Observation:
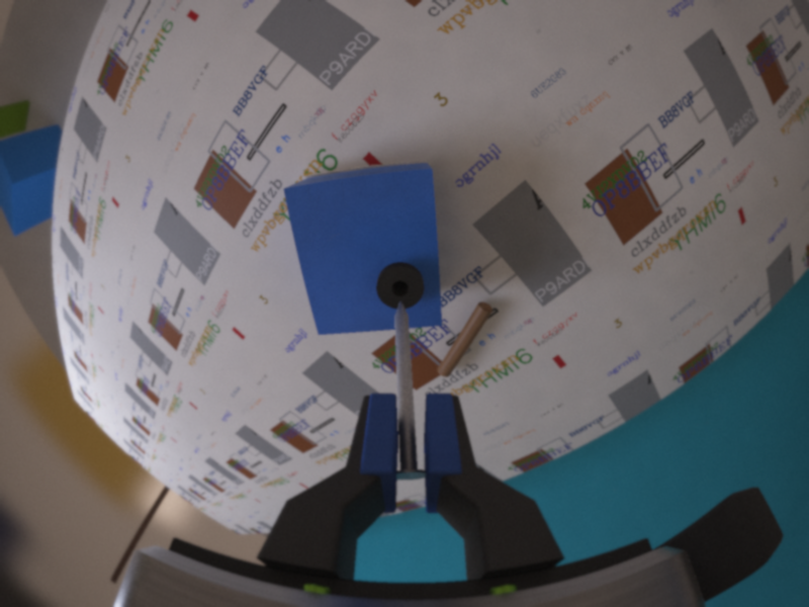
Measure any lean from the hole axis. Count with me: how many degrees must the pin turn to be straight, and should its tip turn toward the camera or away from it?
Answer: 19 degrees, away from the camera.

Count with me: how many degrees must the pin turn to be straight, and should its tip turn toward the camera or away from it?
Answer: 19 degrees, away from the camera.

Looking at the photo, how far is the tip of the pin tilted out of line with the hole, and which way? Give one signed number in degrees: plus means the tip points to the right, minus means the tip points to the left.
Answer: -4°

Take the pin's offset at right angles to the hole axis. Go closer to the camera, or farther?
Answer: Closer.

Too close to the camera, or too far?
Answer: Too far.
